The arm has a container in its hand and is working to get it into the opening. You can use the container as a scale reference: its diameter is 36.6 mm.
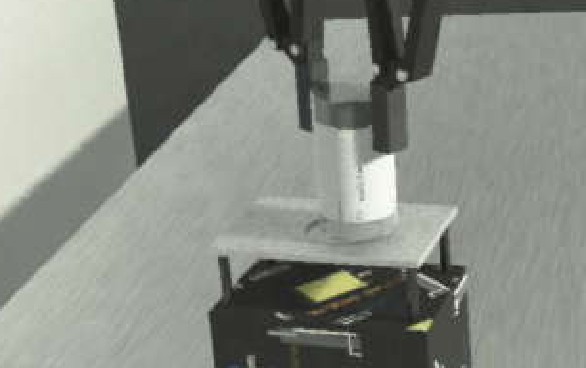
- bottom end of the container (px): (358, 227)
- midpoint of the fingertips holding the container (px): (352, 138)
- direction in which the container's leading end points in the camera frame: [0.07, 0.93, 0.36]
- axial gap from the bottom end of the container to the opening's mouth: 2.5 mm
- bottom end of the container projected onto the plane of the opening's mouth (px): (359, 232)
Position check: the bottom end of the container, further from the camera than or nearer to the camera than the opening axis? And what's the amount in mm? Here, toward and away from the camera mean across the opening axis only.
Hard to tell from this view: probably between 10.0 mm nearer and 1.0 mm further. A closer look or another angle would help.
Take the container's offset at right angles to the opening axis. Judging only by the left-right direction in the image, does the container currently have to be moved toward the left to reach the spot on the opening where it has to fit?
Yes
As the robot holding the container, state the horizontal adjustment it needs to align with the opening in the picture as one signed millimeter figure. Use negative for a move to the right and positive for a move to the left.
+6.6 mm
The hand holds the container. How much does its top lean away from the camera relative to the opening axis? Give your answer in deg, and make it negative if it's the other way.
-2
